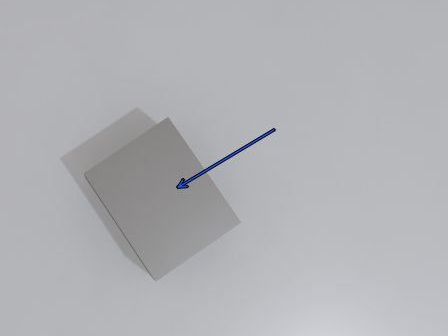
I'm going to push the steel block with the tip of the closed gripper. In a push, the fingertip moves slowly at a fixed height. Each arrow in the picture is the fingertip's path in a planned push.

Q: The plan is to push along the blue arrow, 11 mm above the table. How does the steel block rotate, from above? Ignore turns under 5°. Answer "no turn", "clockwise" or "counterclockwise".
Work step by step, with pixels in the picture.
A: The push goes from (274, 129) to (178, 187).
In the picture, it goes mostly left.
The center of mass is at (159, 199).
The push's line passes through the center of mass.
Pushing left, through the center of mass, slides it with almost no turn.
Answer: no turn
